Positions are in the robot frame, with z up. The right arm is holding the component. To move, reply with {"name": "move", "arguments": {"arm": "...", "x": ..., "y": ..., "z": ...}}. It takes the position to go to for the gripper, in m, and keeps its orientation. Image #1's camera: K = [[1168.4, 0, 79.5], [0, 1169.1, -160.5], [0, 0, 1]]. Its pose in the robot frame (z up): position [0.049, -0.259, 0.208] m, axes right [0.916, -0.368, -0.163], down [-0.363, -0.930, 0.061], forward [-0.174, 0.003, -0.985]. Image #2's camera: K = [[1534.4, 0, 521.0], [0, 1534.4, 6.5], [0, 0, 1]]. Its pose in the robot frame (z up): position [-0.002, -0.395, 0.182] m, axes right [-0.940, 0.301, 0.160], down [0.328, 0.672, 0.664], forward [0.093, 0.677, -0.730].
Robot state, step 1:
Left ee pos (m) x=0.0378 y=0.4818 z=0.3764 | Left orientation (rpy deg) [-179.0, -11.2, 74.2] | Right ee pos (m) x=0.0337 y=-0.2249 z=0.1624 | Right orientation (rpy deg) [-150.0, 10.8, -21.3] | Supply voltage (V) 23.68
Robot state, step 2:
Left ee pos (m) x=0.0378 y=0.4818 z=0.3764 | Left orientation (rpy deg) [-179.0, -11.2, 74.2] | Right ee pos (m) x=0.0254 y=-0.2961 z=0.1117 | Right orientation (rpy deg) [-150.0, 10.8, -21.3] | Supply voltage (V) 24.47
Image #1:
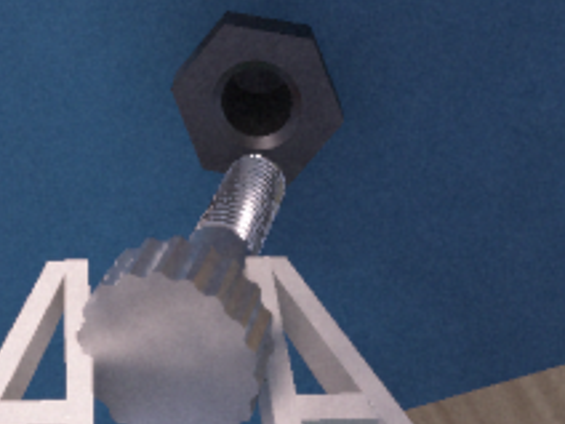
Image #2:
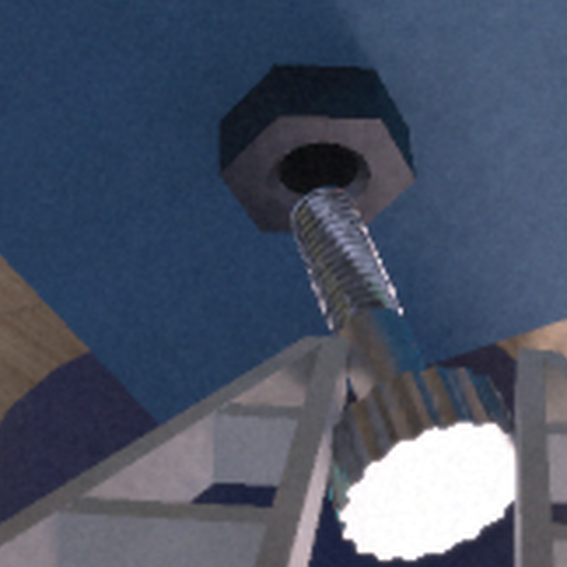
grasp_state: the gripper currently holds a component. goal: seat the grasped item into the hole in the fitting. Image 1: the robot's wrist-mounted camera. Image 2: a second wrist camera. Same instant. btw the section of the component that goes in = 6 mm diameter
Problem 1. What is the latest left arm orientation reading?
[-179.0, -11.2, 74.2]
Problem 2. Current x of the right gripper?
0.0254 m
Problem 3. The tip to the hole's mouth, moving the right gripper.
{"name": "move", "arguments": {"arm": "right", "x": 0.0271, "y": -0.2912, "z": 0.1031}}
